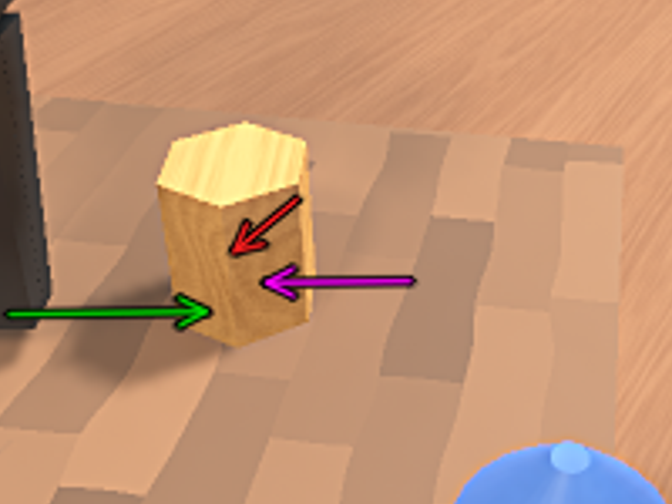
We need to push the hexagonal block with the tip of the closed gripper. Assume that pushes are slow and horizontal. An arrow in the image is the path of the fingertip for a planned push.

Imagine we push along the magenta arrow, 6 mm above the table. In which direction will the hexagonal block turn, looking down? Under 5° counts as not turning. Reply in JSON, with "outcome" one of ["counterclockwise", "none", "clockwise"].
{"outcome": "none"}

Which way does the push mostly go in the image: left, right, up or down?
left

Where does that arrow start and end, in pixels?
From [410, 281] to [266, 282]
